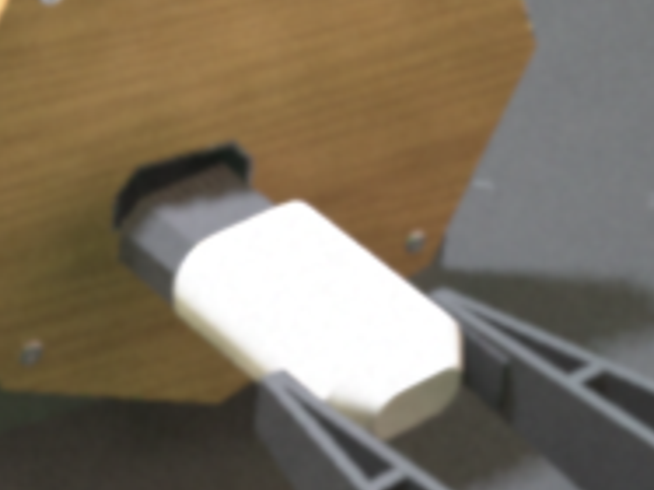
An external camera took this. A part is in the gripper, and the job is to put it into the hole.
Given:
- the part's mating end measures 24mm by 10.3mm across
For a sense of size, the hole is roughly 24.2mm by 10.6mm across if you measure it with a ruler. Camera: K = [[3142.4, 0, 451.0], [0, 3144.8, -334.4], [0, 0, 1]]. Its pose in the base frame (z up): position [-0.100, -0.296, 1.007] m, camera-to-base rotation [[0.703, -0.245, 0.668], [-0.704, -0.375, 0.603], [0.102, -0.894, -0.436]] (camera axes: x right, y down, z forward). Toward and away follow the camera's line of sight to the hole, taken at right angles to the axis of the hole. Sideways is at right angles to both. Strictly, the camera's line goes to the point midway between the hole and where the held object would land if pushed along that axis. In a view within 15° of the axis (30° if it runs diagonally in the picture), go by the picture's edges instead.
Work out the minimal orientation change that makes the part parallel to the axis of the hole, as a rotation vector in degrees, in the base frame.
[-1, 0, -11]
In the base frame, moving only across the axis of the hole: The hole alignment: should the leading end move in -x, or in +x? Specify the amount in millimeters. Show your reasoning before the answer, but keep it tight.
Move right ≈ 3.2 mm, along [0.80, -0.19, 0.57]
Move away from the camera ≈ 2.2 mm, along [0.55, -0.13, -0.82]
x: 3.2 × 0.8 + 2.2 × 0.55 = 3.8 mm
=> 3.8 mm +x
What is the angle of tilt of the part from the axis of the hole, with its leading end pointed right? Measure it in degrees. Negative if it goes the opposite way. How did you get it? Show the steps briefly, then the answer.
Leading end at (178, 207)
50 mm back along its center line: (385, 375)
If it were straight, that would be at (332, 391)
The difference has a component of 50.9 px right
At about 6.77 px/mm, that's 50.9 / 6.77 = 7.5 mm
Its rear end leans asin(7.5 / 50) = 9° that way, so its leading end points left
=> -9
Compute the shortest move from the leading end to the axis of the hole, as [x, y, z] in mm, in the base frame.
[3.7, -0.9, 0.0]
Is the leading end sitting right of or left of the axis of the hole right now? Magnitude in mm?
3.2 mm left
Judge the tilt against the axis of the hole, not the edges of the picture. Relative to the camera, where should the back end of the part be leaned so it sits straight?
Toward the camera
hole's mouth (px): (184, 183)
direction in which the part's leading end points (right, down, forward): [-0.68, -0.40, 0.62]
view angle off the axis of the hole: 45 deg
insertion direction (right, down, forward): [-0.52, -0.42, 0.74]
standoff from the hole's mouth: 5.4 mm
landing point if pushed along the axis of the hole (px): (162, 188)
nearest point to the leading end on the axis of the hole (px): (199, 201)
